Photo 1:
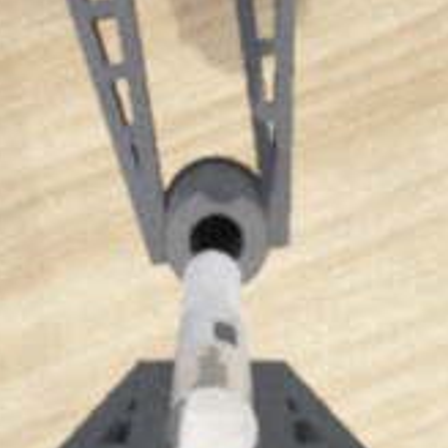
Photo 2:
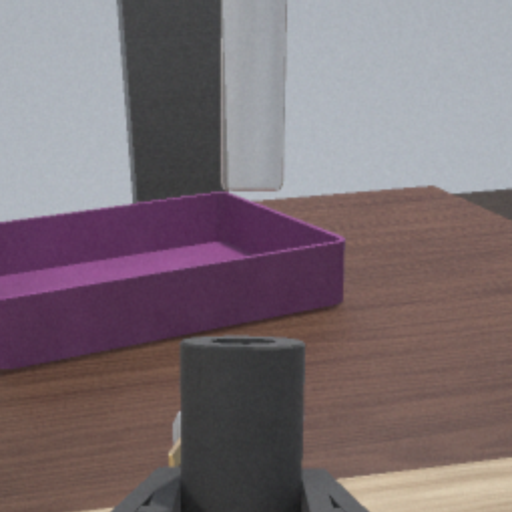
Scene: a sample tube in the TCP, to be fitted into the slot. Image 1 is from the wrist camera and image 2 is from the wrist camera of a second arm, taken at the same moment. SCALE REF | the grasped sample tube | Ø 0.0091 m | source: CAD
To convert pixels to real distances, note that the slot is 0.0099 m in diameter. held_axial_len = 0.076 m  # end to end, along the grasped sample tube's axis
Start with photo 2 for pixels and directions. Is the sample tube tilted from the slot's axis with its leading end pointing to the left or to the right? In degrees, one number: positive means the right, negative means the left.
0
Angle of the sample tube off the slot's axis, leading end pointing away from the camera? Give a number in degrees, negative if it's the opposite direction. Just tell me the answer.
0
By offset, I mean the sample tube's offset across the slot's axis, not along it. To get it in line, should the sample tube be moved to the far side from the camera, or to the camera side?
To the camera side, 2.0 mm.
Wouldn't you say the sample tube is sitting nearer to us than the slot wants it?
No
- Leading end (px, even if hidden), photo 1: [211, 278]
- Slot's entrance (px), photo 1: [216, 241]
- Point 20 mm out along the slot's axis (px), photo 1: [216, 263]
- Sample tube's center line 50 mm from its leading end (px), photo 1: [211, 362]
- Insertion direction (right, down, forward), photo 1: [0.01, -0.31, 0.95]
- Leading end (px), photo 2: [252, 189]
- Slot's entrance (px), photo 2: [242, 341]
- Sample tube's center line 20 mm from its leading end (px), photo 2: [253, 38]
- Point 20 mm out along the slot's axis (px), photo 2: [244, 199]
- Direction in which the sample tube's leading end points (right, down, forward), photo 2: [-0.01, 0.97, 0.26]
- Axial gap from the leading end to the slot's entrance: 21.4 mm
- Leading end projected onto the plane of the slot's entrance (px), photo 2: [250, 339]
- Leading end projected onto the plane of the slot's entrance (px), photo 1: [211, 254]
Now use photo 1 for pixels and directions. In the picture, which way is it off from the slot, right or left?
left
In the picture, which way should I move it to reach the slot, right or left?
right
